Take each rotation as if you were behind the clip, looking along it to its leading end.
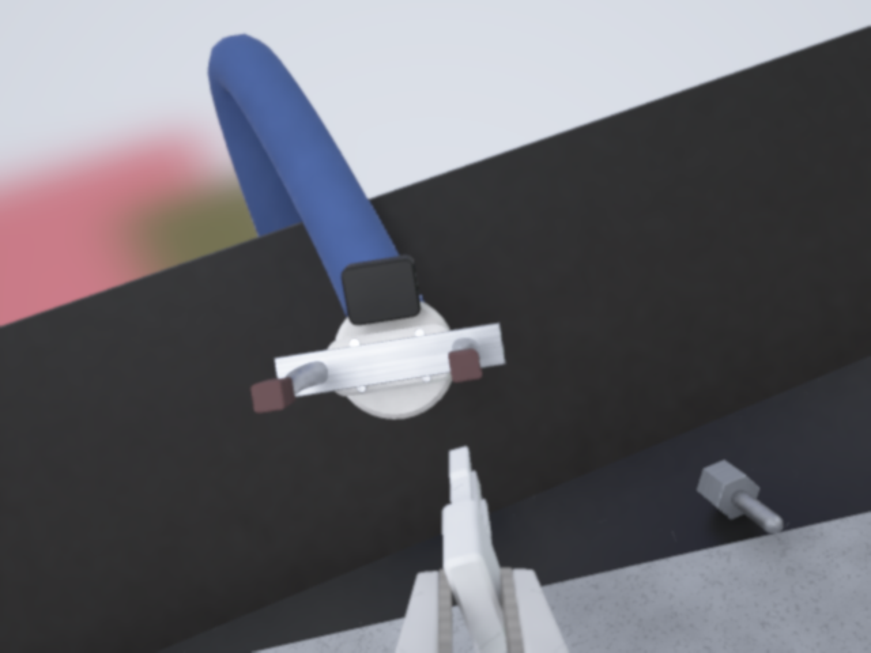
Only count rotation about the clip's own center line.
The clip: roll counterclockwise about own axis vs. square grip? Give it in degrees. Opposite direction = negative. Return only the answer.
15
